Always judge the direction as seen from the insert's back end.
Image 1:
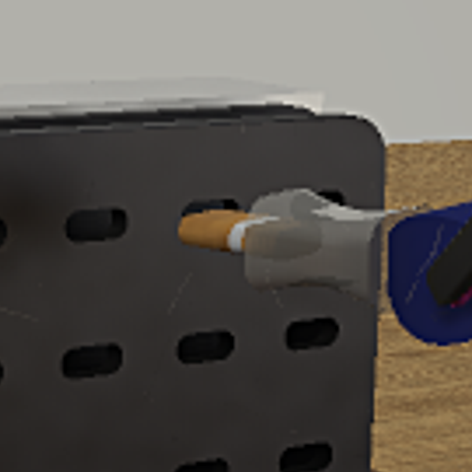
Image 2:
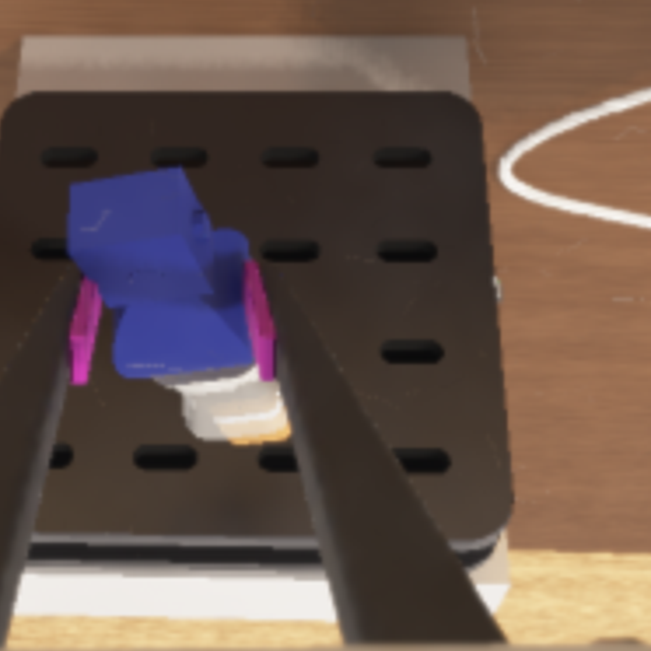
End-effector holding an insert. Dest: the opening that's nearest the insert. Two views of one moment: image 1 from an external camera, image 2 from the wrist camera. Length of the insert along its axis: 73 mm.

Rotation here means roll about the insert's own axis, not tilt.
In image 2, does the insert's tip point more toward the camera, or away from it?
away
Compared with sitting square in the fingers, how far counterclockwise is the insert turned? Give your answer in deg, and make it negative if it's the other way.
0.0
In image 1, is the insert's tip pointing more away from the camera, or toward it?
away
